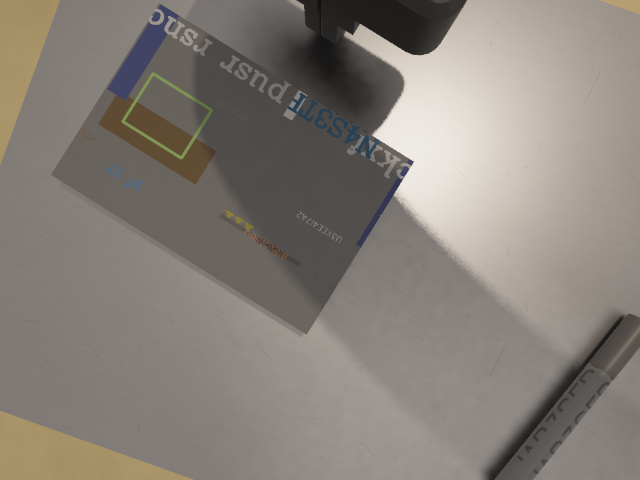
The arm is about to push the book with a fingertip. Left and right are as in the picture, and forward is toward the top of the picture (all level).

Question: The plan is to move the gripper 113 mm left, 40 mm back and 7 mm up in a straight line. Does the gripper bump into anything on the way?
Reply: Yes
